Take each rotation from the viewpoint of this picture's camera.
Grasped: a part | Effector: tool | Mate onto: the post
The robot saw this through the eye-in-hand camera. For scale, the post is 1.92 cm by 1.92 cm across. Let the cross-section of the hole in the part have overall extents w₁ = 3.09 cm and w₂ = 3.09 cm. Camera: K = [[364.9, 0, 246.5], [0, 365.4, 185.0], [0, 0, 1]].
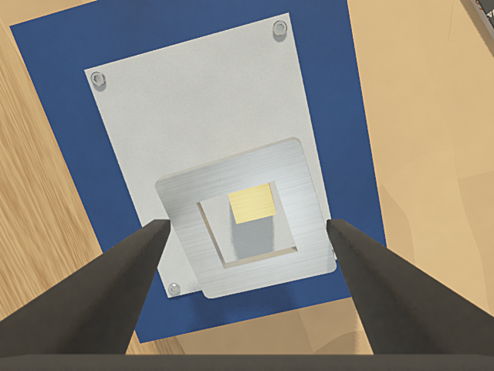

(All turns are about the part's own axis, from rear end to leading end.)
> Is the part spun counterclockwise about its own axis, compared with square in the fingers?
yes
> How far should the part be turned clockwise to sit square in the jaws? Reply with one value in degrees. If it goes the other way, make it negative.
+19
